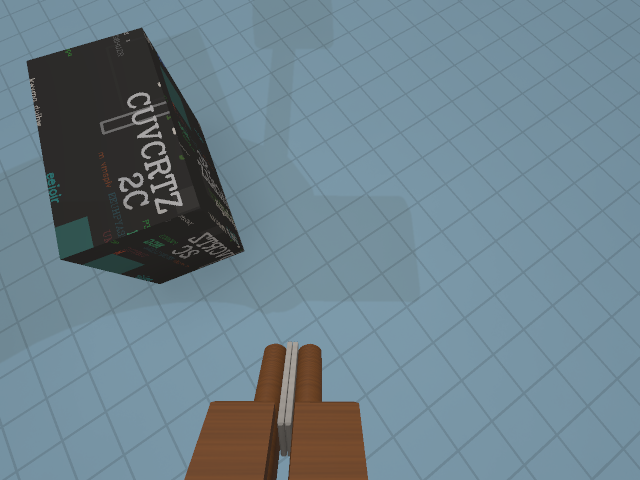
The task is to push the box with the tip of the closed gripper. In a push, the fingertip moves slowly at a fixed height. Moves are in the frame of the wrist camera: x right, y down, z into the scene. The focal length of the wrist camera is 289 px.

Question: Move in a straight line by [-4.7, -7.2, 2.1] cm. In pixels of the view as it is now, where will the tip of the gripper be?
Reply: [197, 187]

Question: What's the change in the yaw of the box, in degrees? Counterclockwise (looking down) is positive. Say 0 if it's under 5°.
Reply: 9
